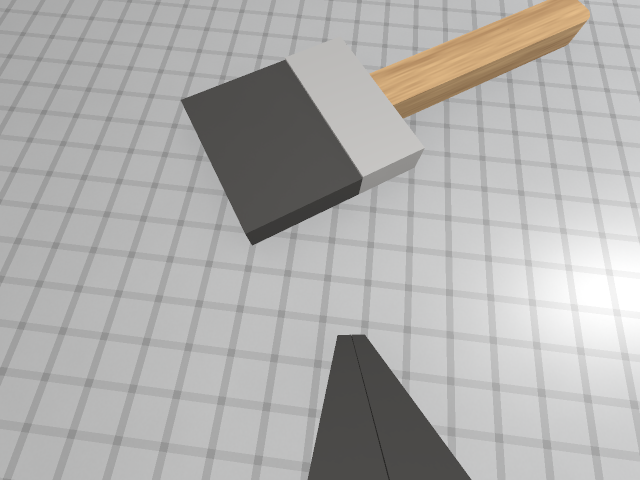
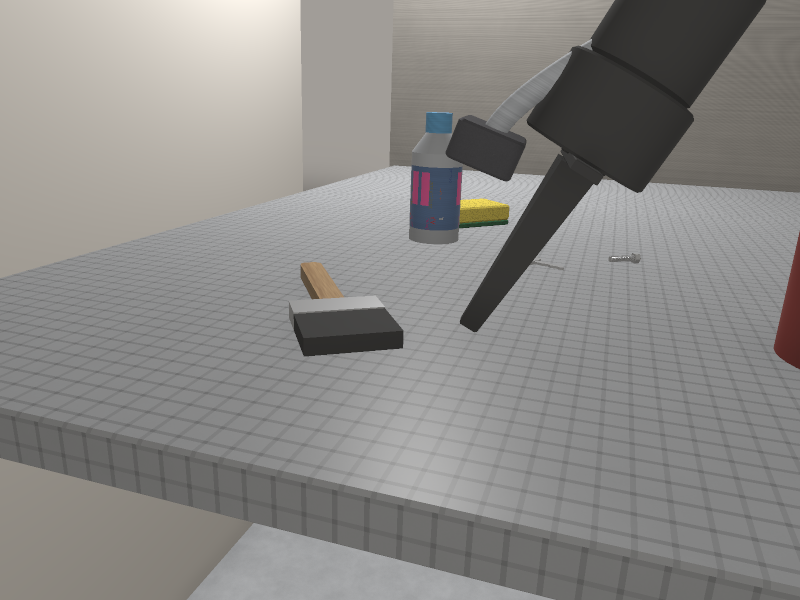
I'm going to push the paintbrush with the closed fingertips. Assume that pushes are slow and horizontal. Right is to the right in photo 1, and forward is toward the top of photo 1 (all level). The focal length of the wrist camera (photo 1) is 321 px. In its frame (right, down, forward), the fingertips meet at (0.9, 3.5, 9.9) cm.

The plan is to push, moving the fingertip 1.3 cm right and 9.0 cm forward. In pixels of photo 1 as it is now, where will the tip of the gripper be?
(375, 115)

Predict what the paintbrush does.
It slides along with almost no turn.
